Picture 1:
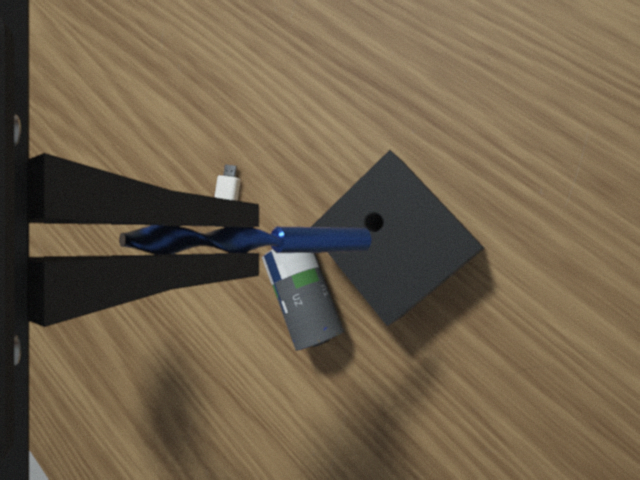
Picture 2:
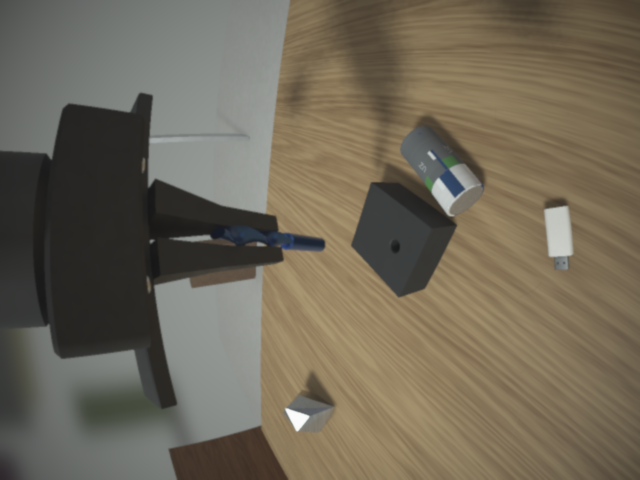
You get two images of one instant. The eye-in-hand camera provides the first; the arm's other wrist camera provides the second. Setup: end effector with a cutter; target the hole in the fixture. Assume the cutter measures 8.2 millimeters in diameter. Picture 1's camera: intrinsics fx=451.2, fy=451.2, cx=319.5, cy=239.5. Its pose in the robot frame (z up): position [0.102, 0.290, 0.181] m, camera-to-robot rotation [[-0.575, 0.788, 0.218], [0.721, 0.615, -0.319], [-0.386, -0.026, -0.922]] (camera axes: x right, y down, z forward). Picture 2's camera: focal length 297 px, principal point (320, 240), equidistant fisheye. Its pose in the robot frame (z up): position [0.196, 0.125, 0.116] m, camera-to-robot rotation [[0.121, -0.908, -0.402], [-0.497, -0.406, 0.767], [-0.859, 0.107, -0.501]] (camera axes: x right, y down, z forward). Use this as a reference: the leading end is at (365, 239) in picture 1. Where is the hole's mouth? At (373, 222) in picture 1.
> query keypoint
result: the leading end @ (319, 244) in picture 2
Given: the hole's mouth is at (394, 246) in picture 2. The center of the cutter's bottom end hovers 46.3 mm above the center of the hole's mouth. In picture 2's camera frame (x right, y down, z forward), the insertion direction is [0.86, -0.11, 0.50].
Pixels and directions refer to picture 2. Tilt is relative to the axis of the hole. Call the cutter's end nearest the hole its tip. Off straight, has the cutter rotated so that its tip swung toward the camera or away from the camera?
Away from the camera

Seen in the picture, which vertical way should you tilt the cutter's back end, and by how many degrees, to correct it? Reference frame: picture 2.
Down, 6°

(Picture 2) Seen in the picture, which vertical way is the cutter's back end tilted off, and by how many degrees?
Up, 6°

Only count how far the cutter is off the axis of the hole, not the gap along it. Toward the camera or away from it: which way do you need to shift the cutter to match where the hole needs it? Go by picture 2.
Toward
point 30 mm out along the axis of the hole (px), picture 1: (352, 217)
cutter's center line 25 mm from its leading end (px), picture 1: (302, 239)
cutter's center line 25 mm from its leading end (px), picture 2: (296, 242)
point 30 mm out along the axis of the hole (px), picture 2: (356, 252)
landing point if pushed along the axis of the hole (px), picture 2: (381, 236)
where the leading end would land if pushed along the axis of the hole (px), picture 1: (396, 242)
